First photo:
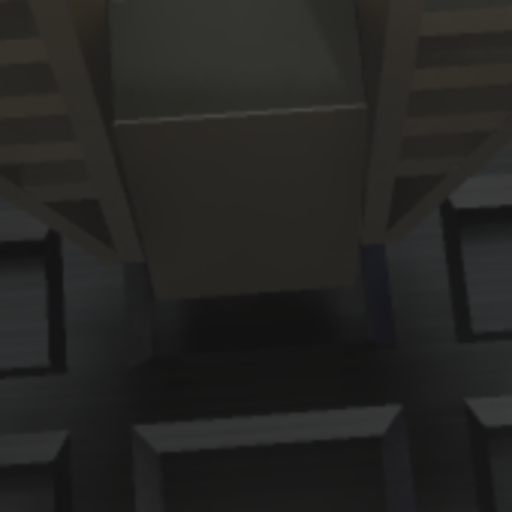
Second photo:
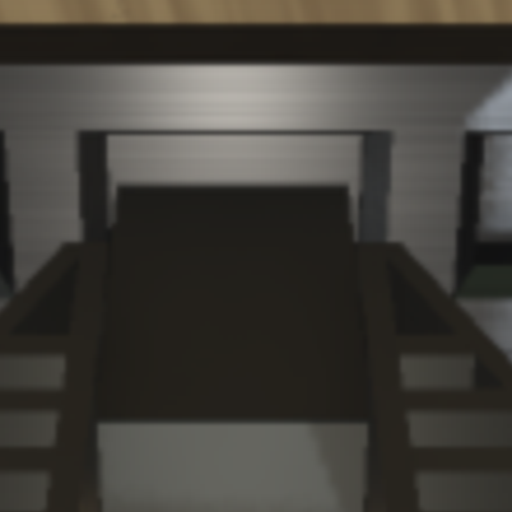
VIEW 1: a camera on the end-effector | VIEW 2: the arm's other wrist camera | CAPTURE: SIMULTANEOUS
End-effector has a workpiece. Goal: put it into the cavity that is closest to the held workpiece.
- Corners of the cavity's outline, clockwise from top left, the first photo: (141, 219), (359, 204), (373, 330), (149, 347)
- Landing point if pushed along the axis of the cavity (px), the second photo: (232, 206)
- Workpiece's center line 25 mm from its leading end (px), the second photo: (232, 476)
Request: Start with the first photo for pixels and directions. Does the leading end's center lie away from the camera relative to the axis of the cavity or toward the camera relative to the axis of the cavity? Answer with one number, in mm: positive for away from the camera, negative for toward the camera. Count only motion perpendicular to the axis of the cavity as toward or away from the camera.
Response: 1.1
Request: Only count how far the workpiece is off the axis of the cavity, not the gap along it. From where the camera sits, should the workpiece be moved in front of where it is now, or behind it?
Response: in front
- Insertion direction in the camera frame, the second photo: [0.00, -0.49, 0.87]
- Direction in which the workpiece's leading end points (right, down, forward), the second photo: [0.00, -0.49, 0.87]
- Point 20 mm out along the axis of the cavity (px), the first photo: (245, 143)
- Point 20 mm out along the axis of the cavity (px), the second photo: (234, 394)
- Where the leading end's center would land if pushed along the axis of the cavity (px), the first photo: (253, 264)
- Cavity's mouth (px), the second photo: (234, 217)
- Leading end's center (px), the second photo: (232, 236)
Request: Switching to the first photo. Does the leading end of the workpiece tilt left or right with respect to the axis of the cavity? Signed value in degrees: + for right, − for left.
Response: 0
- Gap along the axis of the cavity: 3.8 mm
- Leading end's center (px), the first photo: (251, 242)
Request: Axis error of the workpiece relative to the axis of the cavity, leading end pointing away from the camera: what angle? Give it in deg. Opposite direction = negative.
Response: 0
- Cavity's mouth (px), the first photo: (256, 274)
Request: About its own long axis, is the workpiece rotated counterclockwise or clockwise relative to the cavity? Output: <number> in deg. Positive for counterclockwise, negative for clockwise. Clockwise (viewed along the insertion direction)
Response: 0
